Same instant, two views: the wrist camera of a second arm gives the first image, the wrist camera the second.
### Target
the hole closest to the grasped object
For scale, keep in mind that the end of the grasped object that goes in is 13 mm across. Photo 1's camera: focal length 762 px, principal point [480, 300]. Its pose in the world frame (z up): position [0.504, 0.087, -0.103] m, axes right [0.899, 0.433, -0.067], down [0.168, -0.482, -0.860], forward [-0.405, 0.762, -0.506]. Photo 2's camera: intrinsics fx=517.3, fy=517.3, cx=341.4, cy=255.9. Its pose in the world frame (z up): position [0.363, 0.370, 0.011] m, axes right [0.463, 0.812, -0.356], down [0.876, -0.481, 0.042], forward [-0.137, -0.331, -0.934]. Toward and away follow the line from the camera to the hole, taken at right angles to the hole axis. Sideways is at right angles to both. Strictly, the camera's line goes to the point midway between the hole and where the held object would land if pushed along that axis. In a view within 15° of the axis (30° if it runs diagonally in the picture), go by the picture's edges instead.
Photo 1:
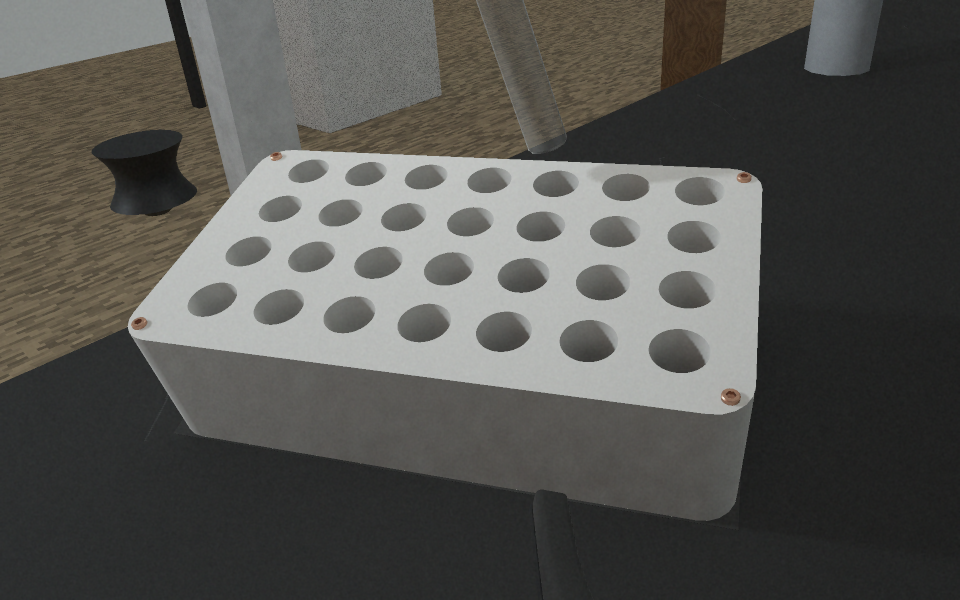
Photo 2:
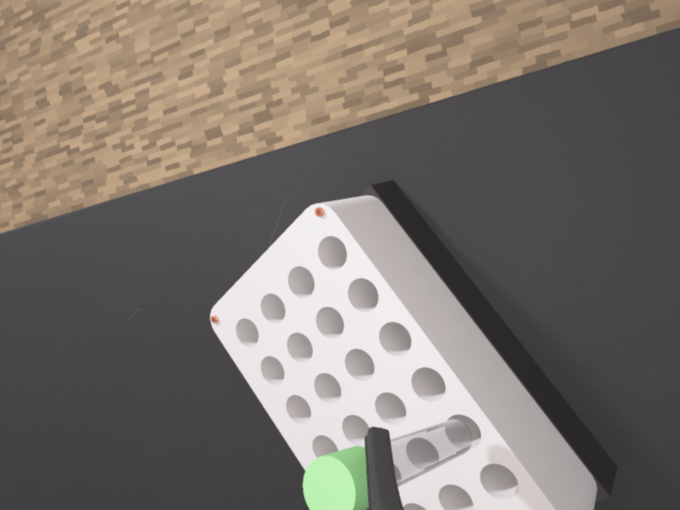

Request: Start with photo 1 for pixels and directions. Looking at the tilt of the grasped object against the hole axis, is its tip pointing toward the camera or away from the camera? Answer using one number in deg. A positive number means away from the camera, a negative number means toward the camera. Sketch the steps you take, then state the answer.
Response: If it were straight, the grasped object would be seen about 58° from end-on
It's seen about 71° from end-on
Its tail end leans 71 - 58 = 13° away from the camera, so its tip points toward the camera
So: -13
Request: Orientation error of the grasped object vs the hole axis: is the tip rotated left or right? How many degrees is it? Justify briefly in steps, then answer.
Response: Tip at [548, 145]
30 mm back along its center line: [518, 55]
If it were straight, that would be at [541, 57]
The difference has a component of 23.1 px left
At about 3.36 px/mm, that's 23.1 / 3.36 = 6.9 mm
Its tail end leans asin(6.9 / 30) = 13° that way, so its tip points right
So: Right, 13°
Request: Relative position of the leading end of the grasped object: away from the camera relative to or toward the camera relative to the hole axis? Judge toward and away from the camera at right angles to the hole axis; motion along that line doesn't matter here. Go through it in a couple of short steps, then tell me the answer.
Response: Photo 1: tip at [548, 145], hole at [555, 183]
Photo 2: tip at [456, 436], hole at [462, 432]
Let g be the gap along the axis, d the offset away from photo 1's camera, and s the offset to the right in photo 1
s ≈ -1.4 mm
In photo 1 it looks 12.2 mm out along the axis: 0.82 g + 0.57 d = 12.2
In photo 2 it looks 2.8 mm out along the axis: 0.55 g - 0.83 d + 0.1 s = 2.8
Solving: g = 11.9 mm, d = 4.3 mm
So: Away
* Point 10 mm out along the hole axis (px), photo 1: [553, 157]
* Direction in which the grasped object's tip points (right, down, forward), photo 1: [0.35, 0.82, 0.46]
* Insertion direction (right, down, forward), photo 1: [0.13, 0.73, 0.67]
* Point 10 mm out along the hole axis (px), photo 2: [454, 444]
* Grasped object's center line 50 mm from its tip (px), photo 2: [395, 462]
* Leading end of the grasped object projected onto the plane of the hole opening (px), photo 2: [466, 422]
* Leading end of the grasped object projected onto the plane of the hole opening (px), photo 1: [550, 176]
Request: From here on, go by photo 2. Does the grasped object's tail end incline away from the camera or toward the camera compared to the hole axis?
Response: Toward
